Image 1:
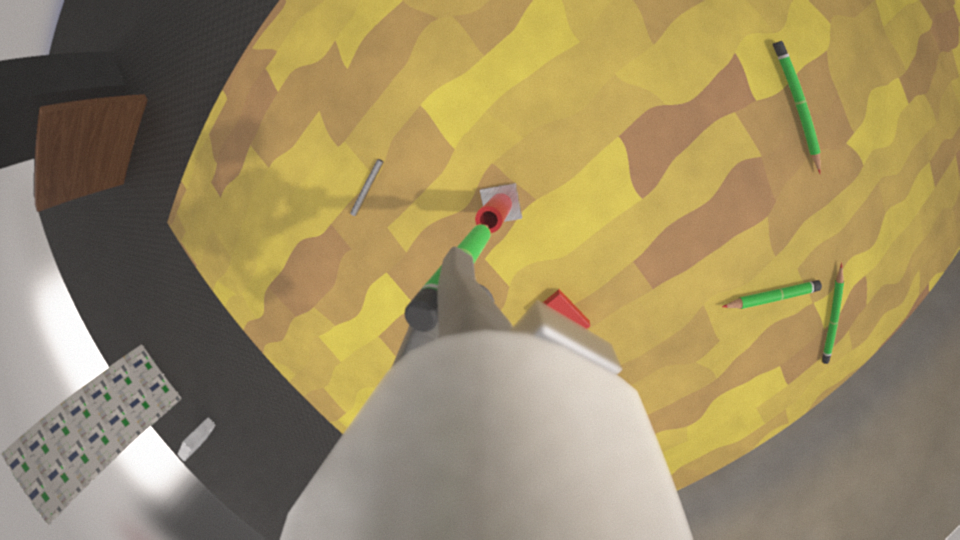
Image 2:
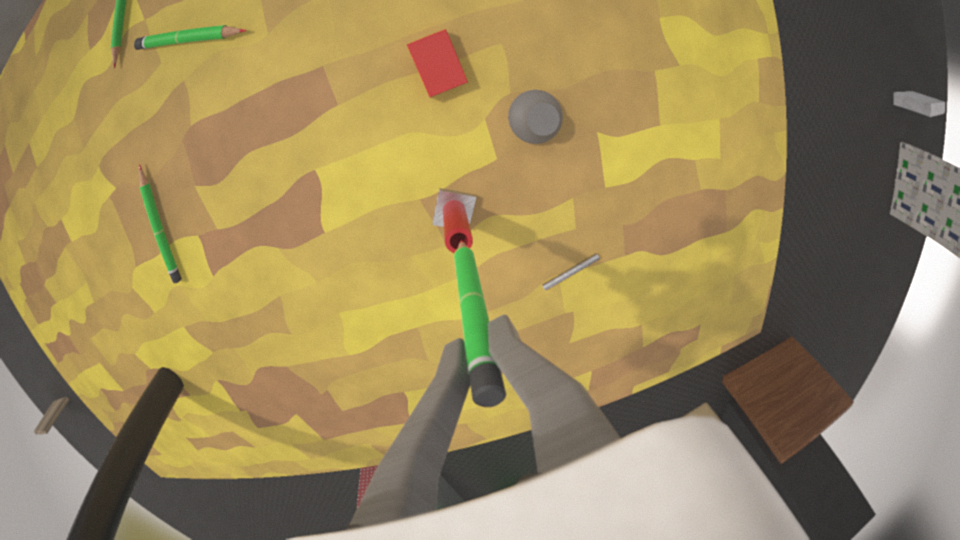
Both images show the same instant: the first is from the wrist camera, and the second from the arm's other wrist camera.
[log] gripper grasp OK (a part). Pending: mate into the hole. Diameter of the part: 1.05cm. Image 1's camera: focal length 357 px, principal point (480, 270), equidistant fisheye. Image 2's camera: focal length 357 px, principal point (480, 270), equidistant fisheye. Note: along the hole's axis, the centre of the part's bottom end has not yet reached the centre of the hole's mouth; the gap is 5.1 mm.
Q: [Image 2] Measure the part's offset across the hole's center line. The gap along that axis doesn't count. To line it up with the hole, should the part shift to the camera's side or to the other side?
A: the other side
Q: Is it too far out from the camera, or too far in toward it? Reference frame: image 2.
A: Too far in toward the camera, 2.0 mm.
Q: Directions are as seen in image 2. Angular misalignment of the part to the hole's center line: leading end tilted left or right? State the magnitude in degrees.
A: 0°
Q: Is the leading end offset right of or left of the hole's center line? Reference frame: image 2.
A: Right
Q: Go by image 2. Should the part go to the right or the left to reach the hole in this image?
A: The left
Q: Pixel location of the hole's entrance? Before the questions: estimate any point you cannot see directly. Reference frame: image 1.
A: (488, 219)
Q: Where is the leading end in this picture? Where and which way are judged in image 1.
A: (486, 225)
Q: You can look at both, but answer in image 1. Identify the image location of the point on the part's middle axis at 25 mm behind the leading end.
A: (478, 237)
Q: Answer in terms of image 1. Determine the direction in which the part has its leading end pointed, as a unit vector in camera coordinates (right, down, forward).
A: [0.19, -0.35, 0.92]
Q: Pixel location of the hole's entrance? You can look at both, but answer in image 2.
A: (458, 241)
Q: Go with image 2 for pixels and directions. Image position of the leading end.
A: (461, 241)
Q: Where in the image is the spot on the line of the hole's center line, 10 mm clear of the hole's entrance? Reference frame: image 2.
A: (460, 248)
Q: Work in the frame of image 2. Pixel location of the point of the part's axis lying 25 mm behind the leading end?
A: (465, 261)
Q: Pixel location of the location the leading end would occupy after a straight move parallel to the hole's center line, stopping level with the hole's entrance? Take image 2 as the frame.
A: (460, 237)
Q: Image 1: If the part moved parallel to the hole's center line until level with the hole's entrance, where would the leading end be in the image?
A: (488, 223)
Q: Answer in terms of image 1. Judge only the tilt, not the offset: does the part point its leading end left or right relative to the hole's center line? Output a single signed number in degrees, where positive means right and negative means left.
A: 0
